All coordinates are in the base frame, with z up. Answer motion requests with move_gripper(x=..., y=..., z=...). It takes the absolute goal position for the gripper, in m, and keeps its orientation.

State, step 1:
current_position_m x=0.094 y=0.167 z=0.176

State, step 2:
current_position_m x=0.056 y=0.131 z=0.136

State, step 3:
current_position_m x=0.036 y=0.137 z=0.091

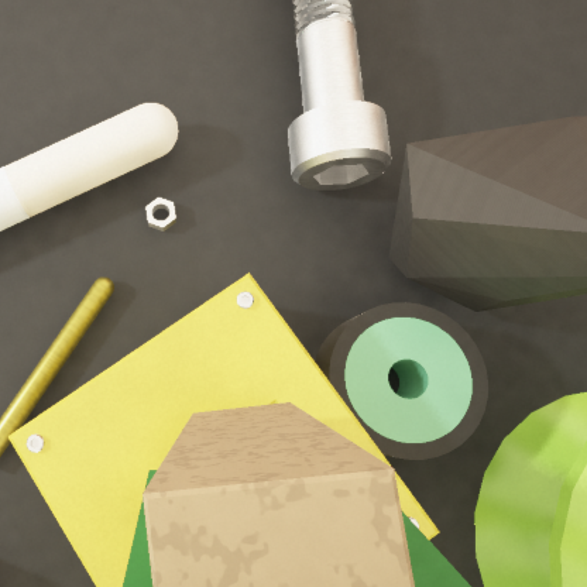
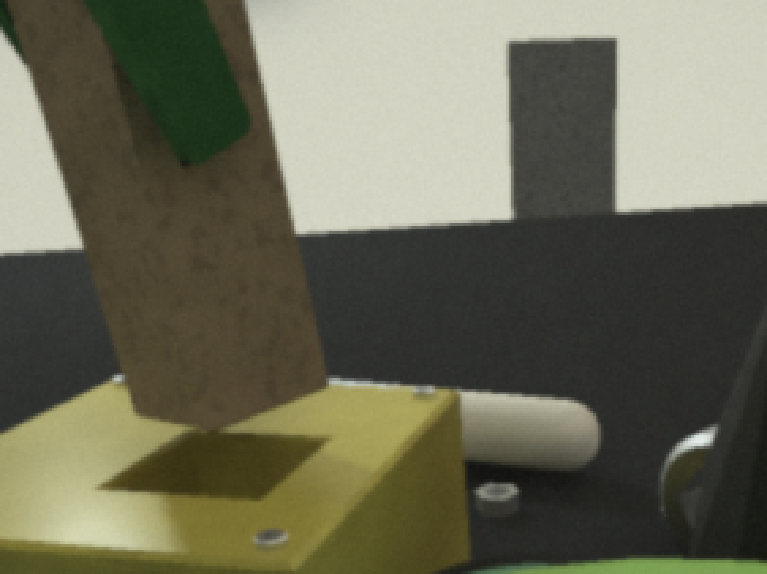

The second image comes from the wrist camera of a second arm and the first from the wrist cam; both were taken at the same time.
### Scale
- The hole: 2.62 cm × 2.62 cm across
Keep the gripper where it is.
move_gripper(x=0.036, y=0.137, z=0.091)

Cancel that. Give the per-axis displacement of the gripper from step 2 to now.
x=-0.020 y=0.006 z=-0.045
